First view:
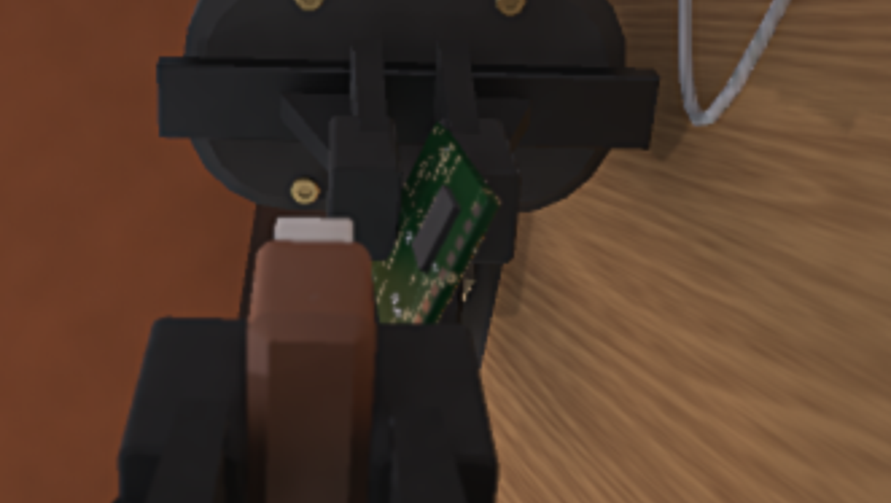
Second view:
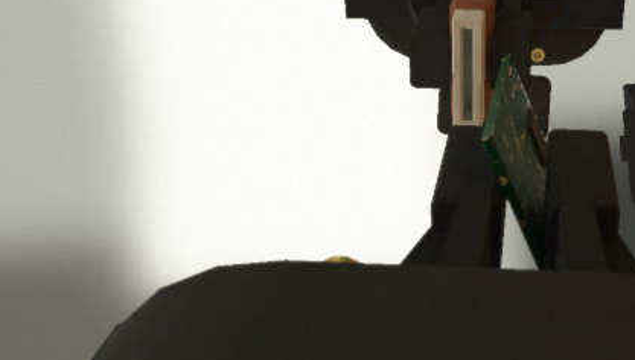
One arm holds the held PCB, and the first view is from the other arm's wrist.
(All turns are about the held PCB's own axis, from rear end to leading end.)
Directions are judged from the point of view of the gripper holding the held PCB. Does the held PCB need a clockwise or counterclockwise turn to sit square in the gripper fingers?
clockwise
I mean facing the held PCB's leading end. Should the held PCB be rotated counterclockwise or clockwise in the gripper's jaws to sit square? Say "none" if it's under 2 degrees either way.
counterclockwise
